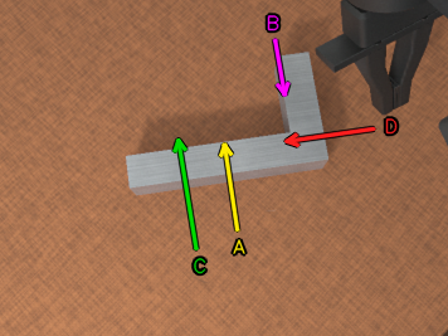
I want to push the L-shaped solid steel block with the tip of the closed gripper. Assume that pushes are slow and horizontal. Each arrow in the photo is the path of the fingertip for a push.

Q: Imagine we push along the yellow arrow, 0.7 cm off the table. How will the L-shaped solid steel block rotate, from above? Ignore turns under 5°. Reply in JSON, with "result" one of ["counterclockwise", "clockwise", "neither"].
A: {"result": "clockwise"}
